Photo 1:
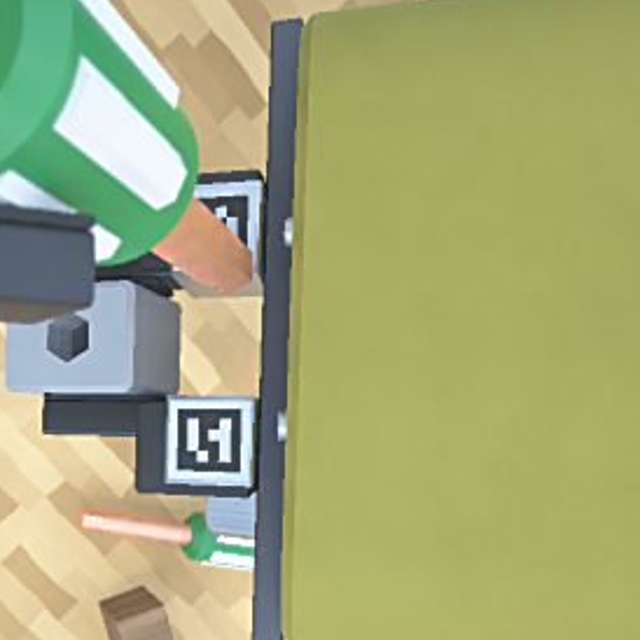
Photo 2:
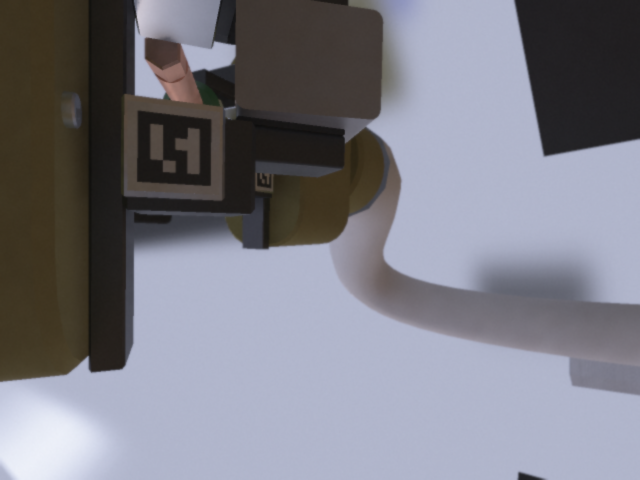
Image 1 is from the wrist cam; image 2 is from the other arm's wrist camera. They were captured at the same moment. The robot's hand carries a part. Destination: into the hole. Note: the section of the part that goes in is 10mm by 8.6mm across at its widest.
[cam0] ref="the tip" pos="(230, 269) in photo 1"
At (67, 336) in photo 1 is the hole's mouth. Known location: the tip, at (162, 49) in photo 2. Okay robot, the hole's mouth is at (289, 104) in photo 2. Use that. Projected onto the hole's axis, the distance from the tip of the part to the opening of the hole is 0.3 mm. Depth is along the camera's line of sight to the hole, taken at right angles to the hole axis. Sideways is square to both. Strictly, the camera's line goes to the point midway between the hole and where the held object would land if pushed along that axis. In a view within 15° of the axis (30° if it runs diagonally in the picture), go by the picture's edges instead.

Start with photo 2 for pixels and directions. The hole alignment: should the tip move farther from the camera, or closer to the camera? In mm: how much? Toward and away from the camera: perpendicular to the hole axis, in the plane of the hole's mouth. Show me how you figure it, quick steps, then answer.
Photo 2: tip at (162, 49), hole at (289, 104)
Photo 1: tip at (230, 269), hole at (67, 336)
Let g be the gap along the axis, d the offset away from photo 2's camera, and s the offset to the right in photo 2
s ≈ -31.1 mm
In photo 2 it looks 0.4 mm out along the axis: 0.33 g - 0.85 d - 0.42 s = 0.4
In photo 1 it looks -25.8 mm out along the axis: 0.45 g + 0.11 d + 0.89 s = -25.8
Solving: g = 0.5 mm, d = 15.1 mm
Final answer: Closer, 15.1 mm
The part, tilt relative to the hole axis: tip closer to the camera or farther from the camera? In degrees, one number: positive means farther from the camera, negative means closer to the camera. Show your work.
Tip at (162, 49)
30 mm back along its center line: (181, 88)
If it were straight, that would be at (181, 91)
The difference has a component of 3.5 px farther from the camera
At about 3.07 px/mm, that's 3.5 / 3.07 = 1.1 mm
Its rear end leans asin(1.1 / 30) = 2° that way, so its tip points closer to the camera
Final answer: -2
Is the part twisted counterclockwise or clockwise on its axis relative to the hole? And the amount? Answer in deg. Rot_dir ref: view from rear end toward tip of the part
0 degrees
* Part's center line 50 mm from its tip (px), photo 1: (127, 188)
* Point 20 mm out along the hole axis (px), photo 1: (19, 324)
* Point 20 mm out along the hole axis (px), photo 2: (281, 124)
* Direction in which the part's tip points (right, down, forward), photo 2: [0.20, 0.08, -0.98]
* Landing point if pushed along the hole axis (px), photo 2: (161, 48)
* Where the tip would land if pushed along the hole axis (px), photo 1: (230, 269)
